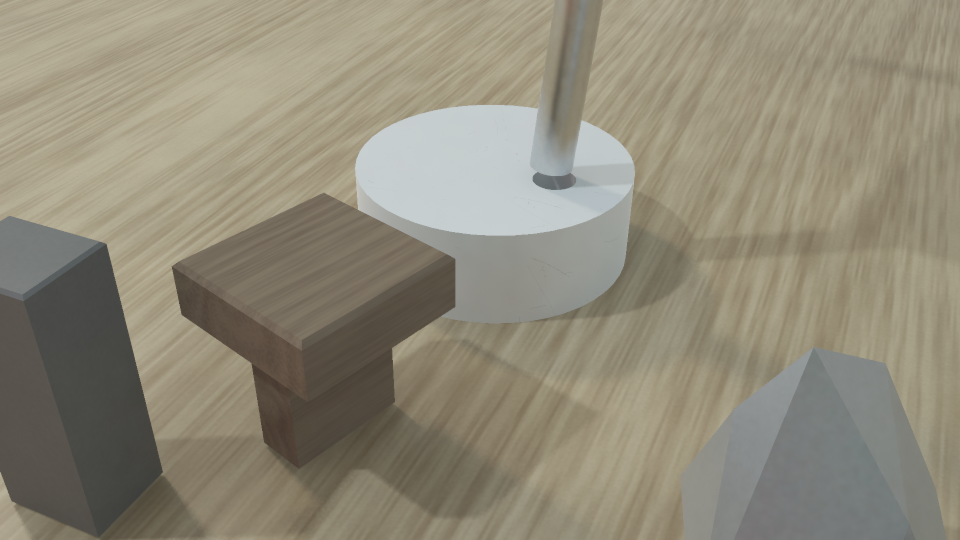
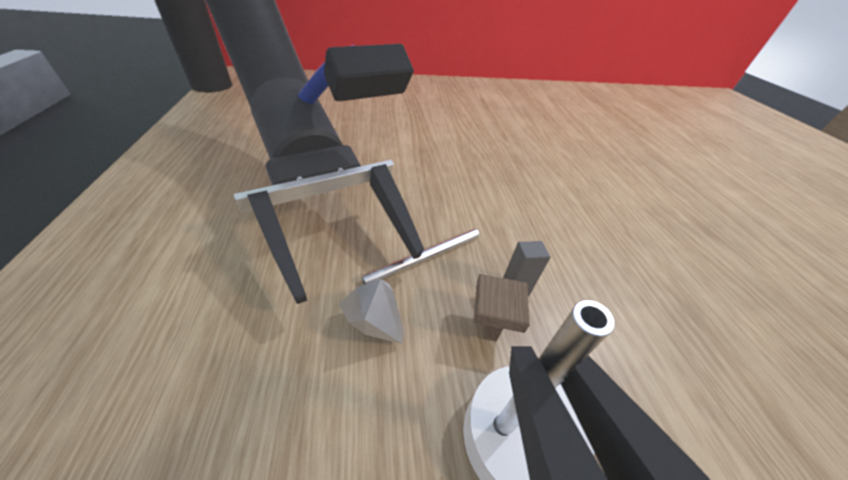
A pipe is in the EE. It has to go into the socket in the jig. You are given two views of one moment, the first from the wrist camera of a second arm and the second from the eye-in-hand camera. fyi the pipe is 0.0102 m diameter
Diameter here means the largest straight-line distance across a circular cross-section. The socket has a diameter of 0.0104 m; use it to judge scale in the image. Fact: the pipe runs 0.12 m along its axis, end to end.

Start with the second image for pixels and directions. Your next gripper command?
Tilt the pipe's back end 5° to the right and 3° toward the top of the picture, pivoting on its leading end. Move the pipe 0.001 m to the left. Then push it straight in.
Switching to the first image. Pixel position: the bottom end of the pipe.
(551, 165)
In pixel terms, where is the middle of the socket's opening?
(554, 179)
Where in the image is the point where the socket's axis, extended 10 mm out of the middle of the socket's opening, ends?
(556, 140)
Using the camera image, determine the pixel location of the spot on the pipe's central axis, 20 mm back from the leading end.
(564, 86)
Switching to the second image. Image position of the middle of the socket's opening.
(502, 425)
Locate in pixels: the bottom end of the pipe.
(505, 423)
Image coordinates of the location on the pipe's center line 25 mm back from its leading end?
(515, 411)
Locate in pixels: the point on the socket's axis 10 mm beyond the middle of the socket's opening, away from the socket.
(507, 420)
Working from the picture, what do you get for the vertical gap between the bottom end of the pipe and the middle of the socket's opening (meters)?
0.003 m
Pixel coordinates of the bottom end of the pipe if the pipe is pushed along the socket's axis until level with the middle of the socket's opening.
(504, 425)
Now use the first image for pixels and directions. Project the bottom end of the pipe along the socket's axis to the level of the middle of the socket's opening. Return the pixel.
(550, 178)
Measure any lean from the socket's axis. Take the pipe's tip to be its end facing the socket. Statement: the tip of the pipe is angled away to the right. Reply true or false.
false
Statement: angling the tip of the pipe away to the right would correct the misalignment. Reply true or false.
true
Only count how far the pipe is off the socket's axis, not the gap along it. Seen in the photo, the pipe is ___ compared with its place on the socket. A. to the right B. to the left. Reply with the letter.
B
